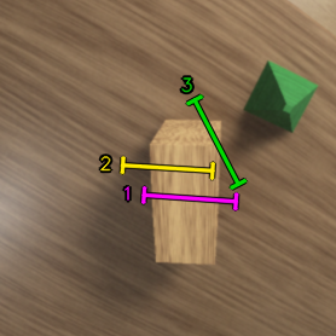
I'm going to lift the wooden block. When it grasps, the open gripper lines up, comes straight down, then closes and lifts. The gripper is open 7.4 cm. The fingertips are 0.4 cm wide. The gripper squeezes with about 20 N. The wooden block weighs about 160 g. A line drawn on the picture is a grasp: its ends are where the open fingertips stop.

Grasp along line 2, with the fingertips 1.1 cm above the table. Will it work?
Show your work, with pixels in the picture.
Open fingertips: (122, 165) and (212, 170)
Way in: a finger hits the wooden block at (216, 198).
Answer: No.
